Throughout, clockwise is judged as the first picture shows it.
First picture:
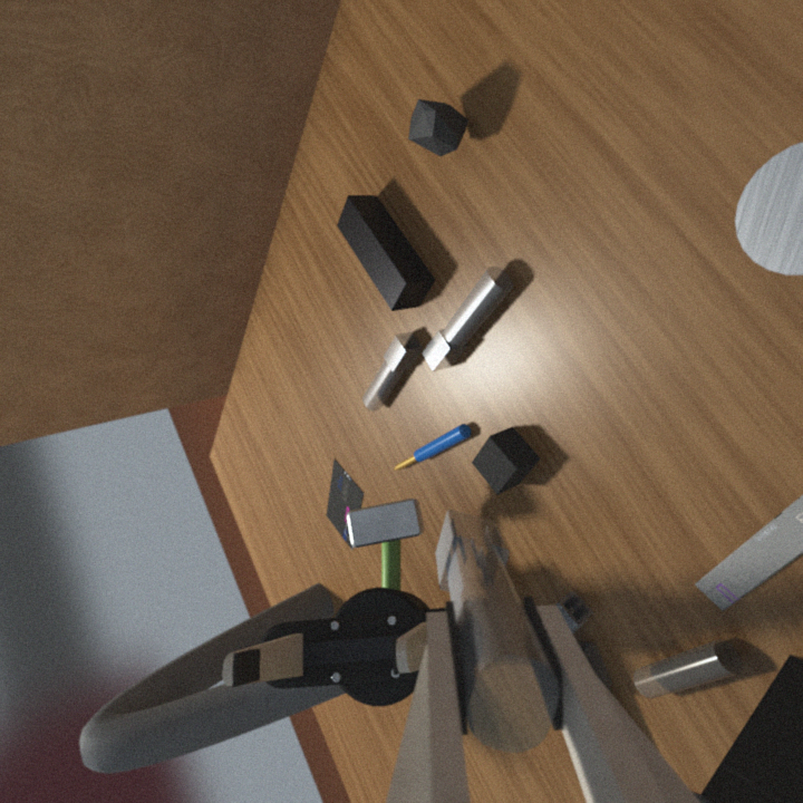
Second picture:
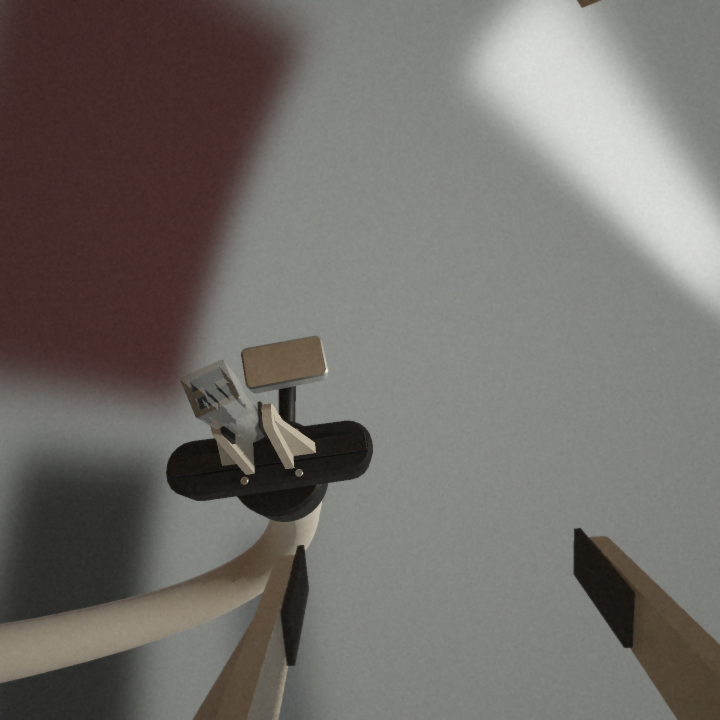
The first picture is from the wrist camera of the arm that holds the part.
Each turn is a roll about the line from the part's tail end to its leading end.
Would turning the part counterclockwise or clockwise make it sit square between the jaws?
counterclockwise
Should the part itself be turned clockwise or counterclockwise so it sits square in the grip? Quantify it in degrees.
counterclockwise, 19°
